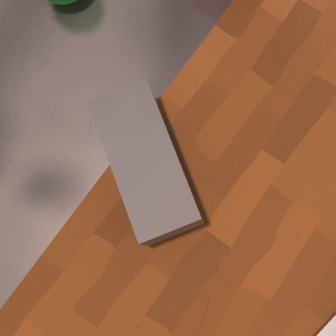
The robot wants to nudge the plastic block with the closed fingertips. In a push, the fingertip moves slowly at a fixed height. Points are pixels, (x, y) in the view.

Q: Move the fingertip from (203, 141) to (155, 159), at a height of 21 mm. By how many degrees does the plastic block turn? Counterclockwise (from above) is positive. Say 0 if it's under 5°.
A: 0
